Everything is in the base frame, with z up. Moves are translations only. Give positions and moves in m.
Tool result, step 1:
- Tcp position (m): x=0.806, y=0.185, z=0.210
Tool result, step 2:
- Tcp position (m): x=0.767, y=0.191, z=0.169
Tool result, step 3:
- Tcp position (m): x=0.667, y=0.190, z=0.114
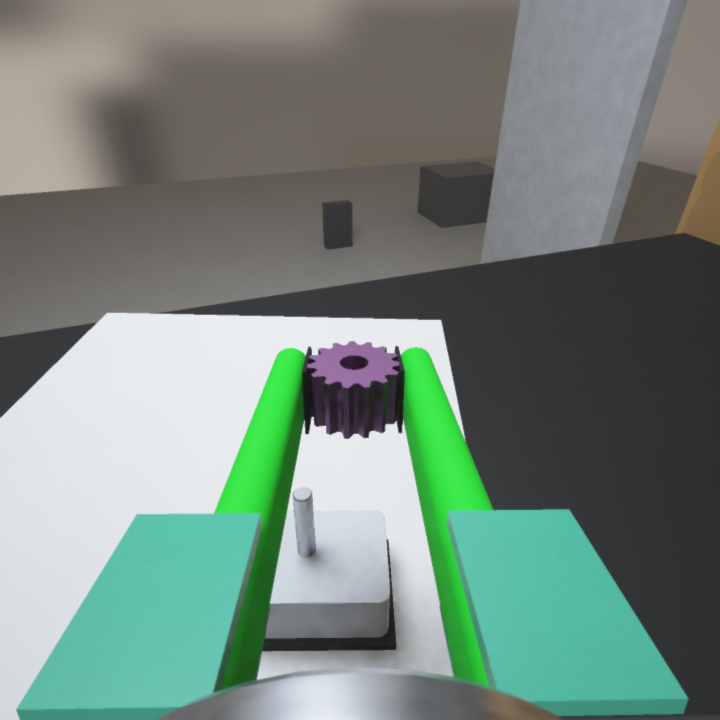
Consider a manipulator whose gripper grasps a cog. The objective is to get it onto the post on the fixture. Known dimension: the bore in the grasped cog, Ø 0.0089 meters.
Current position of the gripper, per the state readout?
x=0.667, y=0.190, z=0.114

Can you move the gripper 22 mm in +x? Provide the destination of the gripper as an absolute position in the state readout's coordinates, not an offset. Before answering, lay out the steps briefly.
Now at x=0.667, y=0.190, z=0.114
Move by x=0.022, y=0.000, z=0.000
x: 0.667 + 0.022 = 0.689
y: 0.190 + 0.000 = 0.190
z: 0.114 + 0.000 = 0.114
=> x=0.689, y=0.190, z=0.114

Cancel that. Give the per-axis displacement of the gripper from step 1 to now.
x=-0.139, y=0.005, z=-0.096
